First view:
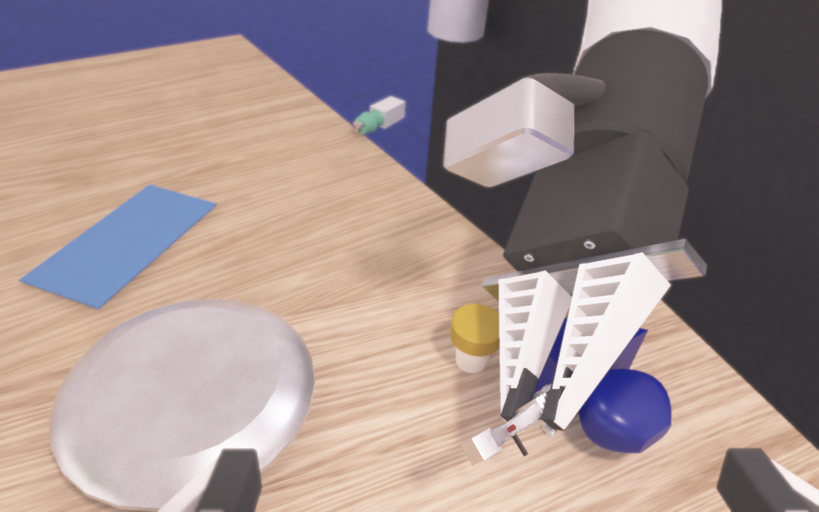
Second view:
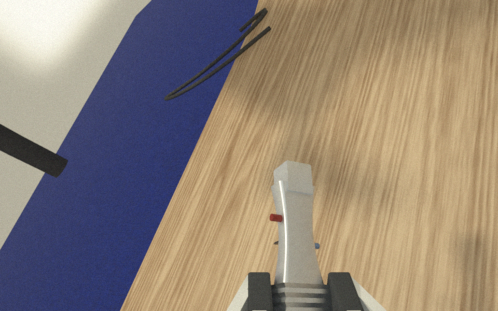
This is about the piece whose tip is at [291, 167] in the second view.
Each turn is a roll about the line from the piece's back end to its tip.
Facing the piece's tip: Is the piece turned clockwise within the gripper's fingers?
No
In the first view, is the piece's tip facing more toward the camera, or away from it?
Toward
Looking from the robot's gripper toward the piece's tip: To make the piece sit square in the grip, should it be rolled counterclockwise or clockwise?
Counterclockwise
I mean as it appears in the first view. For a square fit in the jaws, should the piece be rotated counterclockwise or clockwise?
Clockwise
